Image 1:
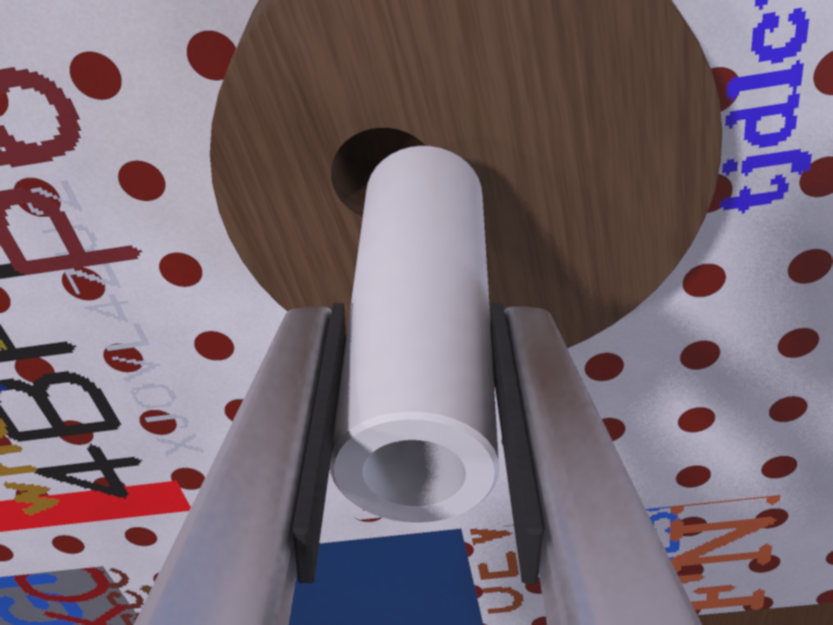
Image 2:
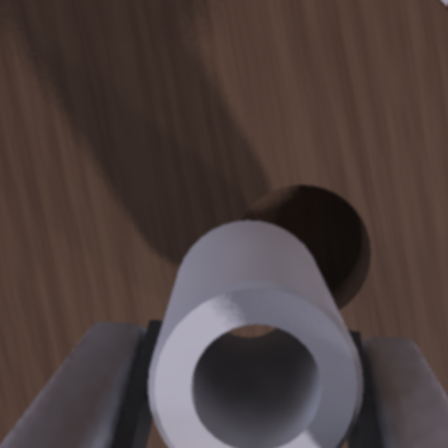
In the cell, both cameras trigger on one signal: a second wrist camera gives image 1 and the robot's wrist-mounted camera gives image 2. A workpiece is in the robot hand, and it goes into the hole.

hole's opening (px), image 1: [384, 176]
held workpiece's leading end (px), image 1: [424, 197]
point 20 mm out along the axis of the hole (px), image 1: [380, 243]
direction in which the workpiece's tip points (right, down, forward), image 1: [0.03, -0.64, 0.77]
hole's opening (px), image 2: [302, 253]
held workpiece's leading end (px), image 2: [249, 293]
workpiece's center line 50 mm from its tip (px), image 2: [255, 378]
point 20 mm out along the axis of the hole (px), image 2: [306, 275]
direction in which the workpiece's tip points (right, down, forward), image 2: [-0.09, -0.16, 0.98]
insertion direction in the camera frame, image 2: [-0.06, -0.17, 0.98]
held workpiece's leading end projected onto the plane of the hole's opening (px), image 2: [250, 278]
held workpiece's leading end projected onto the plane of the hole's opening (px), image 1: [423, 157]
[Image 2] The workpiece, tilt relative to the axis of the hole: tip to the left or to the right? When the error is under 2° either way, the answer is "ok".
ok
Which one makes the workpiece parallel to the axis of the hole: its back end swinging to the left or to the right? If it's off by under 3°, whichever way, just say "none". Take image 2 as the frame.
none
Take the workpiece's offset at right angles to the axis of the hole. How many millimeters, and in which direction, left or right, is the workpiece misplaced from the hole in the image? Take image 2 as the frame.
6.9 mm, left
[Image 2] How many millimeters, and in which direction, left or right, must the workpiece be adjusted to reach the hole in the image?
6.9 mm, right
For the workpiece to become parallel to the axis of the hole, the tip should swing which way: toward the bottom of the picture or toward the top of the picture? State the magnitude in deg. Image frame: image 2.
up, 1°
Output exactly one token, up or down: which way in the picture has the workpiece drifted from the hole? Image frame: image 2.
down
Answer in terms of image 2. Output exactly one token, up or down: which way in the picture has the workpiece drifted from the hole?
down
